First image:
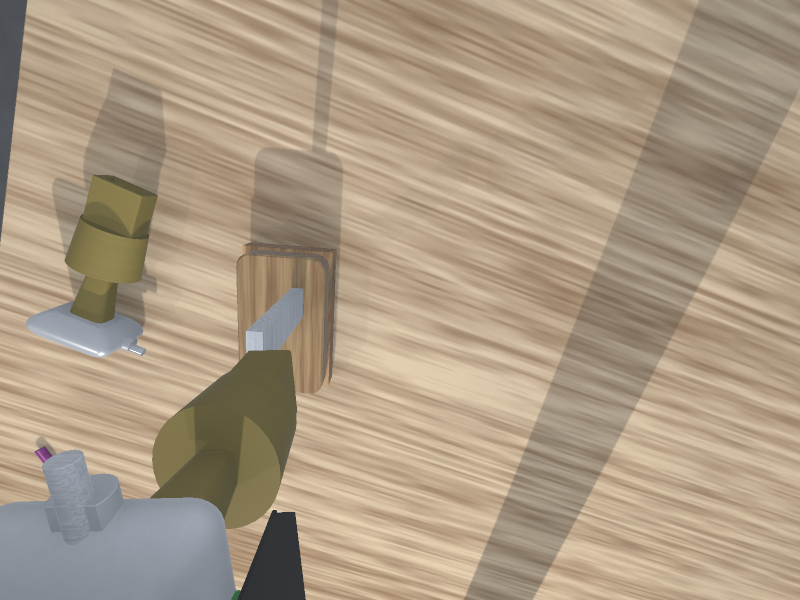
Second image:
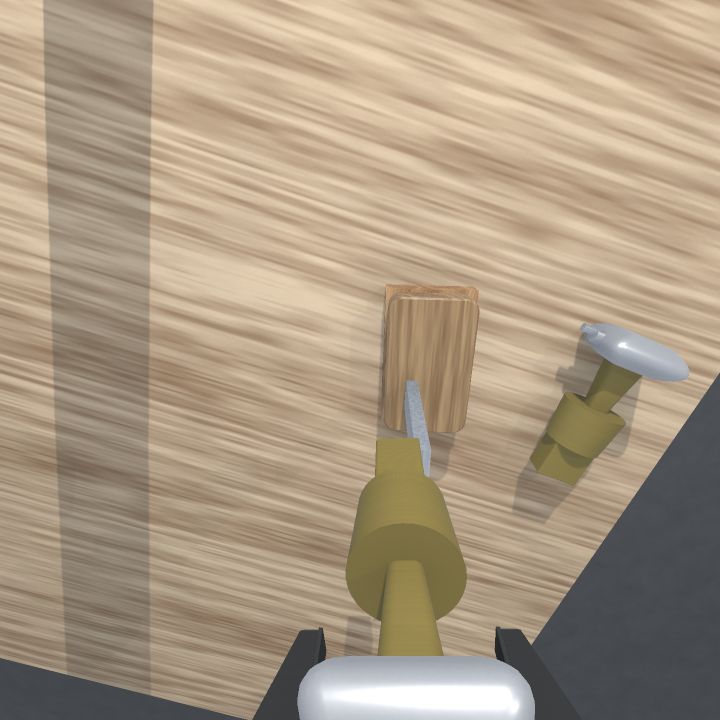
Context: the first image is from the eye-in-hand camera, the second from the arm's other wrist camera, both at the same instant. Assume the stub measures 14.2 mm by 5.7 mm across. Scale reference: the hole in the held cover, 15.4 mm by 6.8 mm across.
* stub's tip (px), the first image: [254, 351]
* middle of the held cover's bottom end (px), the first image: [272, 382]
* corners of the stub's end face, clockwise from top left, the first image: [245, 330], [263, 332], [263, 371], [246, 370]
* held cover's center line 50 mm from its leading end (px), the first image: [201, 493]
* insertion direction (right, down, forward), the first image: [-0.01, -0.27, 0.96]
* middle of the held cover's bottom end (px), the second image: [399, 467]
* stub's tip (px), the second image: [421, 467]
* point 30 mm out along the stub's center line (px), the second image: [430, 530]
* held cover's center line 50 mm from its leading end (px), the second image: [407, 607]
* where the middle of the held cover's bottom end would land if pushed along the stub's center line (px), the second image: [398, 451]
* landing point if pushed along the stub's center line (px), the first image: [280, 370]
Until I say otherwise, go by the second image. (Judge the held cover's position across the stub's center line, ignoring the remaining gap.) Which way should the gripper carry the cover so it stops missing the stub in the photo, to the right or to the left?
It should carry it to the right.
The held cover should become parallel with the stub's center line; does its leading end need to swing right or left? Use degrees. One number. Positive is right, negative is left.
0.0
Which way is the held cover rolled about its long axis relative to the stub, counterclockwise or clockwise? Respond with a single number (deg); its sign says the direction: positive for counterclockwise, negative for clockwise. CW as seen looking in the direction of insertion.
5.8
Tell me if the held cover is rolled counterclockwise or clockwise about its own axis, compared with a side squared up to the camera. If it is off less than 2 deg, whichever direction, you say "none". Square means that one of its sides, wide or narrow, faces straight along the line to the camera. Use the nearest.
none
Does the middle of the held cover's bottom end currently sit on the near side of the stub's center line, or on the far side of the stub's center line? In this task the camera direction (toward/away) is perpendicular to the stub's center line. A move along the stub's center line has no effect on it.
near side
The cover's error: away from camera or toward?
Toward the camera.
